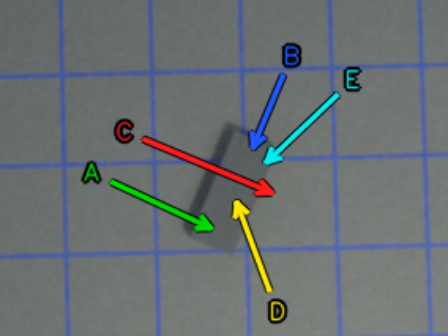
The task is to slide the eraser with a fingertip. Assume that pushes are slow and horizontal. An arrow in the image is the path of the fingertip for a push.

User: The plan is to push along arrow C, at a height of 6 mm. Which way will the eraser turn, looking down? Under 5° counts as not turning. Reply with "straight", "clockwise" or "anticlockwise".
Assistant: clockwise
